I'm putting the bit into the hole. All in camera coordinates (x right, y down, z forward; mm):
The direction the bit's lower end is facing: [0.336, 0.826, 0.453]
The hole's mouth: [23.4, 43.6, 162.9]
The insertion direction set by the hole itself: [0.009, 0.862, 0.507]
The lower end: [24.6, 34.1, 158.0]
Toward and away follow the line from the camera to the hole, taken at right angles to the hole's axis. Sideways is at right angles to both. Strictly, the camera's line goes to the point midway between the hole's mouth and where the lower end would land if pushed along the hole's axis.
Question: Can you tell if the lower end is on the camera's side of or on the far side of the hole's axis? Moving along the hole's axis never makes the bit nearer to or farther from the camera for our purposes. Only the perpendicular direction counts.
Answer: far side

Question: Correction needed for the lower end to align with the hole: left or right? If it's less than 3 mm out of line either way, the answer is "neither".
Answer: neither

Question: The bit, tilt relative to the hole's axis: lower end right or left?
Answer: right
